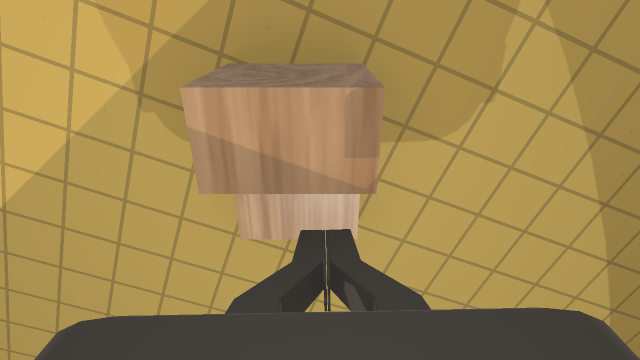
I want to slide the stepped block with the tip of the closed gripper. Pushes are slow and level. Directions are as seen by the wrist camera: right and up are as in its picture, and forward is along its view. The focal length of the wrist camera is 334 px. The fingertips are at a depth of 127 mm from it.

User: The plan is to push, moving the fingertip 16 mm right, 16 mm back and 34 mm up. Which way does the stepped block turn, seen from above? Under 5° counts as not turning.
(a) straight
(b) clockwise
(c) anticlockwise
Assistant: c

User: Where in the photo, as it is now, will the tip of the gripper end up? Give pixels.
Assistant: (375, 152)

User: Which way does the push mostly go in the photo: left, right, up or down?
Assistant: up

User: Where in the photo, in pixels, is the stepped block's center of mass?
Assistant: (294, 142)

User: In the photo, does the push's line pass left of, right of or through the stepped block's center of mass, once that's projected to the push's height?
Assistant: Right of it
